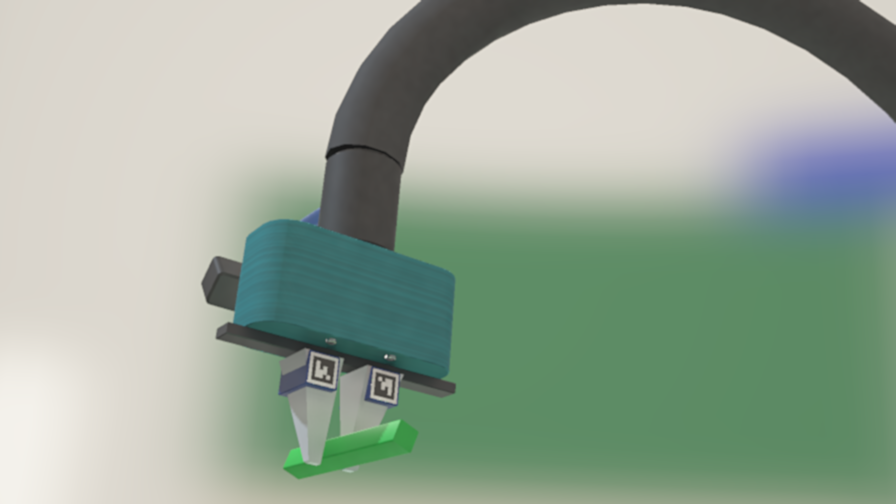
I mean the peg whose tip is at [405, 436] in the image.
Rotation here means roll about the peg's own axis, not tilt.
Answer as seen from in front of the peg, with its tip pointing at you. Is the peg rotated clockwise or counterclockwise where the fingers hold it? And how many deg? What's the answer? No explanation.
19° clockwise
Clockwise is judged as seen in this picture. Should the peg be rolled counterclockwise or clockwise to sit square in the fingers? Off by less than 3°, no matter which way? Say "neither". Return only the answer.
Counterclockwise
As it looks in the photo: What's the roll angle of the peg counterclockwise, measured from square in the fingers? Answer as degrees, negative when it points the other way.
-19
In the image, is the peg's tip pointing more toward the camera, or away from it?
Toward
